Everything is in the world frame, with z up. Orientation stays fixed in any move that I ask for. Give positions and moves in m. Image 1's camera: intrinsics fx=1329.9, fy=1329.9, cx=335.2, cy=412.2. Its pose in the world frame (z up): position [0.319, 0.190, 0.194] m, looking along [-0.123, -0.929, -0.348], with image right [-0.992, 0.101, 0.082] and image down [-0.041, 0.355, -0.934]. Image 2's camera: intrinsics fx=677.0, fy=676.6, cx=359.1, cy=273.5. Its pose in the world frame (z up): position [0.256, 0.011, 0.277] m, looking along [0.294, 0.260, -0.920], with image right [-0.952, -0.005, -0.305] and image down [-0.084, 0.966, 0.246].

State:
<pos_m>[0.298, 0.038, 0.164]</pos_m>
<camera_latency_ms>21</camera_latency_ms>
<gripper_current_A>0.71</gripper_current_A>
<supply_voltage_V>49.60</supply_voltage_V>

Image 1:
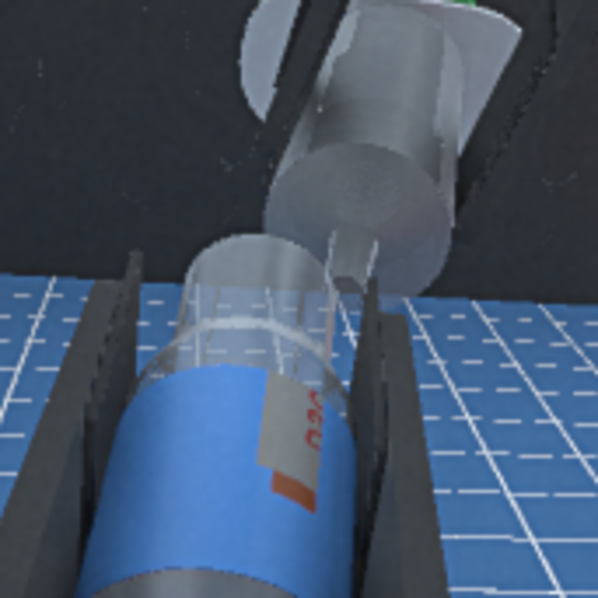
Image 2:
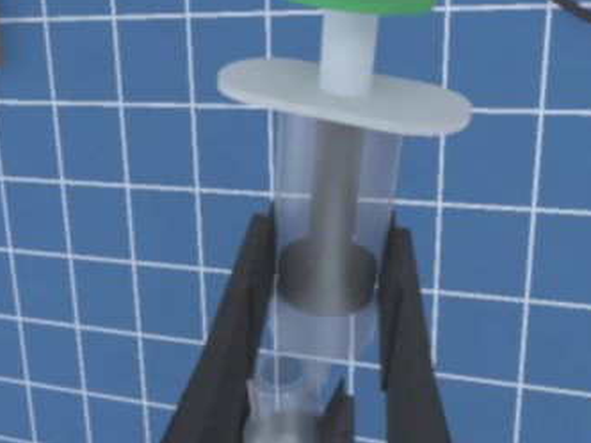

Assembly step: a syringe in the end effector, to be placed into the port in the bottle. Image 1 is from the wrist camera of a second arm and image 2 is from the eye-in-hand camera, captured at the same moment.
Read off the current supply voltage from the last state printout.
49.60 V

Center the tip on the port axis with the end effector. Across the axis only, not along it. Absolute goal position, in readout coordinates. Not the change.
[0.306, 0.037, 0.163]
